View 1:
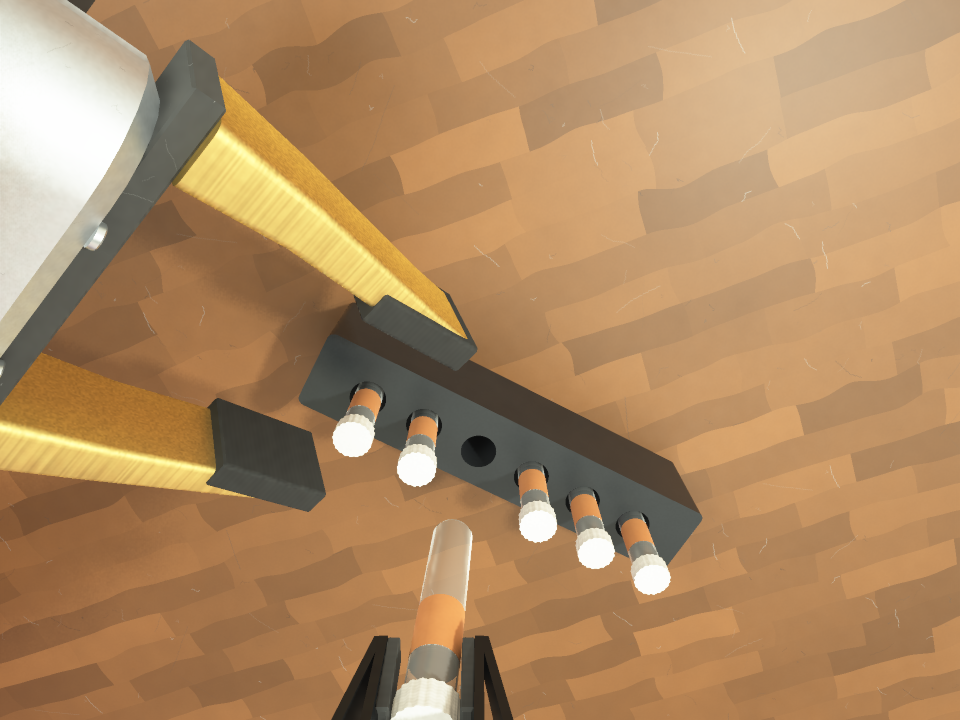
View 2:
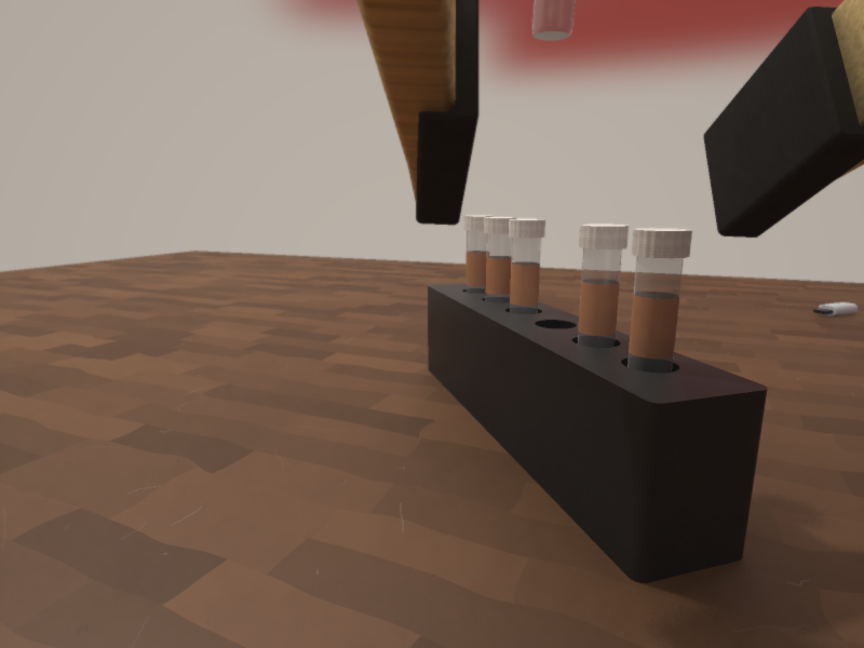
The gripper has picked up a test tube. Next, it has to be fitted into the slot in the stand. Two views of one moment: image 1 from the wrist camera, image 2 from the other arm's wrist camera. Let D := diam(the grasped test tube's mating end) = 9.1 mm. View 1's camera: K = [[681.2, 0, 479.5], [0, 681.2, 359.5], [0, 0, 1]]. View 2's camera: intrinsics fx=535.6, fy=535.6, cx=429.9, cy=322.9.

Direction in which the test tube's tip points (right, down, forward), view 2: [-0.03, 0.97, 0.26]
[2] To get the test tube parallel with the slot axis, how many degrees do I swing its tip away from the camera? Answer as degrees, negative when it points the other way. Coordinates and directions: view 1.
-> 0
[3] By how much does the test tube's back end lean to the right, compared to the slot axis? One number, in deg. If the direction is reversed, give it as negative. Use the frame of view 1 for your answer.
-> -3
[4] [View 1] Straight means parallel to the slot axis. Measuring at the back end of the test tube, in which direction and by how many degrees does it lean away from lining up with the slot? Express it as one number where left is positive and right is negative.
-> +3°
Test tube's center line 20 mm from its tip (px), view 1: [444, 592]
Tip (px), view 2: [551, 35]
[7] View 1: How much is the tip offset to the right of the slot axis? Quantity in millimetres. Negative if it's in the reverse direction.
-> -6
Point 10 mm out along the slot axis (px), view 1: [478, 466]
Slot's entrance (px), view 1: [478, 451]
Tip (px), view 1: [452, 534]
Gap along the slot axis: 73 mm
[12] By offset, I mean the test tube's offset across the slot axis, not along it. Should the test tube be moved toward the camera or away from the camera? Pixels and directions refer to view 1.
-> away from the camera
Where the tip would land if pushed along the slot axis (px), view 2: [538, 338]
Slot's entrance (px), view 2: [555, 324]
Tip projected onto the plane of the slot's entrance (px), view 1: [460, 404]
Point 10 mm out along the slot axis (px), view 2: [557, 290]
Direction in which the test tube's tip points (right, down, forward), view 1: [0.05, -0.35, 0.94]
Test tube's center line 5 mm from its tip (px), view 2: [553, 12]
